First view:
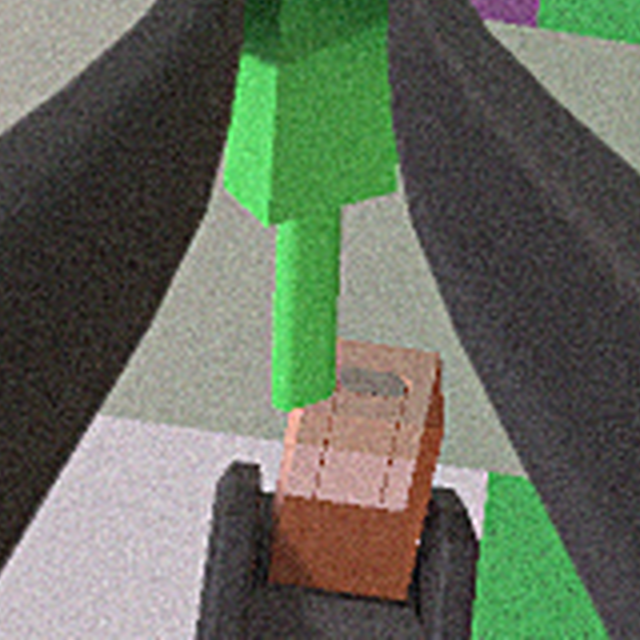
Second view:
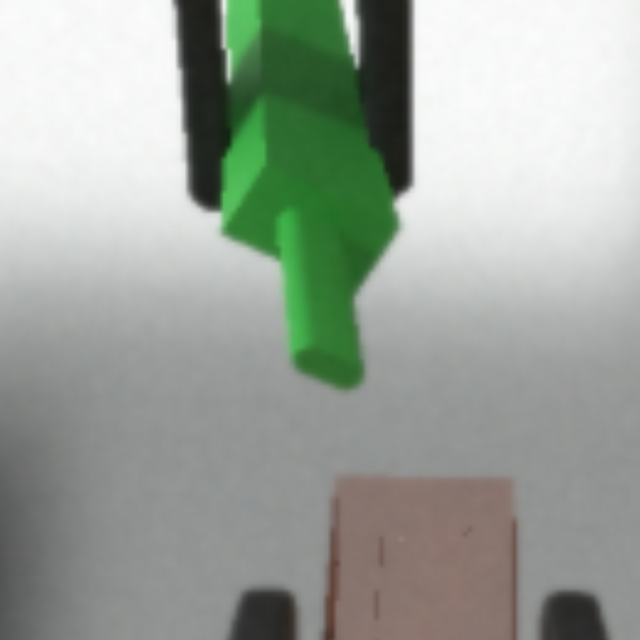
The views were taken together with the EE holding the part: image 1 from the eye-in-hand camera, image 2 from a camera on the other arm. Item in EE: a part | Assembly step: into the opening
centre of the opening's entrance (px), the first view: (373, 380)
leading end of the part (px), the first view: (303, 397)
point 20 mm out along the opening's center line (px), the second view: (430, 305)

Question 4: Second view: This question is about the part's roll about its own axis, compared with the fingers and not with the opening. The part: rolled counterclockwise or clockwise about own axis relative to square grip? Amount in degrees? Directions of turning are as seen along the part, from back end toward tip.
32° counterclockwise
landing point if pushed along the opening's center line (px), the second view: (323, 426)

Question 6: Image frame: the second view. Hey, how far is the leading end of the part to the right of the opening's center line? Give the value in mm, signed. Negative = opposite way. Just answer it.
-7
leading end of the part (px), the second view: (328, 369)
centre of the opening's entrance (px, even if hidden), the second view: (424, 521)

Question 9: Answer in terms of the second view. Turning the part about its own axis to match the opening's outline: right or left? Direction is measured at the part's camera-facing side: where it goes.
left
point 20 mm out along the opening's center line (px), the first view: (419, 167)
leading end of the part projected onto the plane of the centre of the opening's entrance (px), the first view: (292, 450)

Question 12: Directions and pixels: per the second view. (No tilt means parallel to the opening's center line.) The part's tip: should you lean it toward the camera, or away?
away

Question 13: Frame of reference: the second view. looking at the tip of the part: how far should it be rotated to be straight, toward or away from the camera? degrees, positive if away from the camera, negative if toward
+9°
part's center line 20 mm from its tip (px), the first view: (313, 140)

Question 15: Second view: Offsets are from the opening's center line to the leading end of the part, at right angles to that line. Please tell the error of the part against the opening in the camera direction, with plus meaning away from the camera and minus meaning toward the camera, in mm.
-8 mm

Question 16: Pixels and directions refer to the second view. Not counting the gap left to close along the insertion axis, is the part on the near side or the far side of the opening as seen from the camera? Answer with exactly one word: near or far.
near

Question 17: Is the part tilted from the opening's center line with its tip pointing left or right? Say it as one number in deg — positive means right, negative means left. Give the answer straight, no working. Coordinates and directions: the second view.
7

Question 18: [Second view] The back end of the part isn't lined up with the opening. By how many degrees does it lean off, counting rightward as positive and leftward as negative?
-7°
